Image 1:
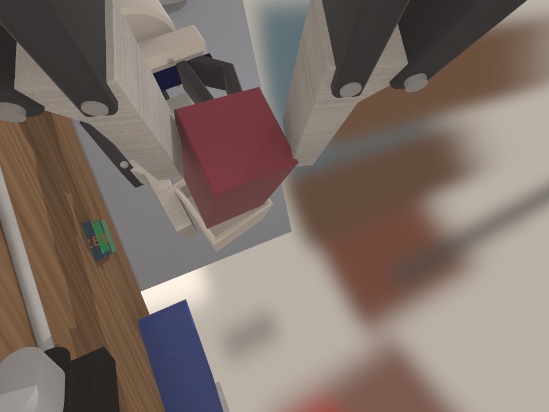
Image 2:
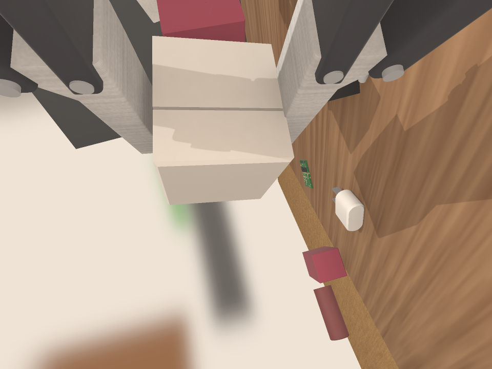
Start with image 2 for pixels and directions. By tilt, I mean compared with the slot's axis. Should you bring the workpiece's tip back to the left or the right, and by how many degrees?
The left, 6°
